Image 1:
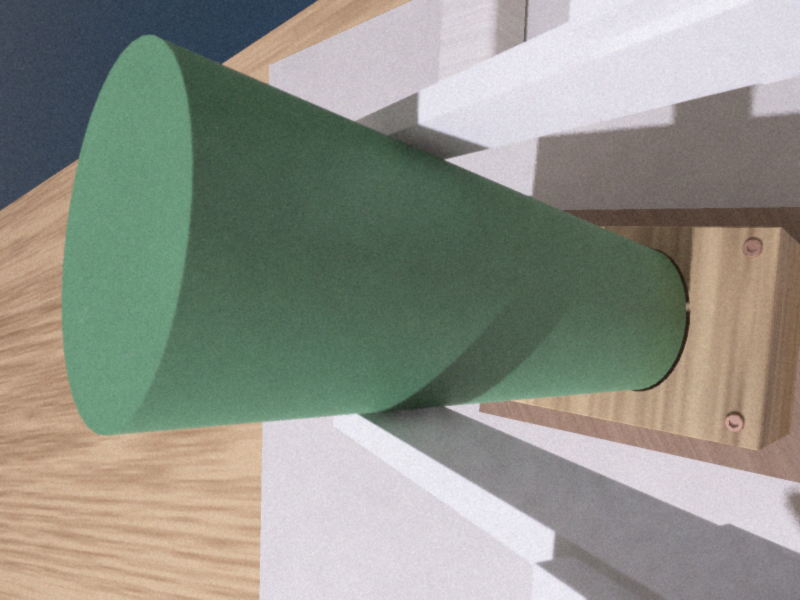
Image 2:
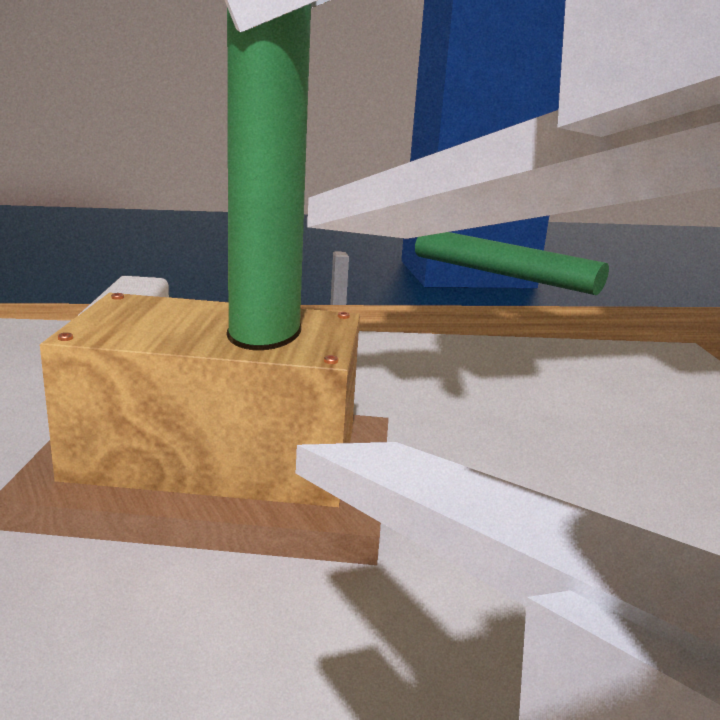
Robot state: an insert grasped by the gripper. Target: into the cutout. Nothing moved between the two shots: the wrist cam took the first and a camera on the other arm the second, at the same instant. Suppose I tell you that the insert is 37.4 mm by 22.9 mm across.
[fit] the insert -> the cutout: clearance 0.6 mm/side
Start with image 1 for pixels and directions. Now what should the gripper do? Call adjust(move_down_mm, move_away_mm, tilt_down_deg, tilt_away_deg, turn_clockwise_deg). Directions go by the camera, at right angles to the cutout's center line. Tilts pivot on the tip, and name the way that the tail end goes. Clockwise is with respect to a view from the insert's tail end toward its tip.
adjust(0.1, 0.0, 0, 0, 0)
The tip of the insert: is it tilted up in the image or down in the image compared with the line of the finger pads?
down
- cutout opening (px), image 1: [642, 319]
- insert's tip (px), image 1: [640, 319]
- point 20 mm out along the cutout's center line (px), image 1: [614, 315]
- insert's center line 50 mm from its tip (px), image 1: [557, 305]
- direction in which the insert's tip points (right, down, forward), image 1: [0.63, 0.08, 0.77]
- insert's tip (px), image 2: [264, 325]
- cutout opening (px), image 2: [264, 329]
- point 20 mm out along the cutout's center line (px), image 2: [265, 271]
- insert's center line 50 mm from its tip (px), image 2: [267, 171]
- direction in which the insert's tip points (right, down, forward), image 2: [-0.07, 0.92, 0.38]
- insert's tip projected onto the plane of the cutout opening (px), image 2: [264, 329]
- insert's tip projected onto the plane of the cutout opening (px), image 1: [642, 319]
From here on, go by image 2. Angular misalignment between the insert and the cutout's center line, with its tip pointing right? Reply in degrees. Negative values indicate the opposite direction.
0
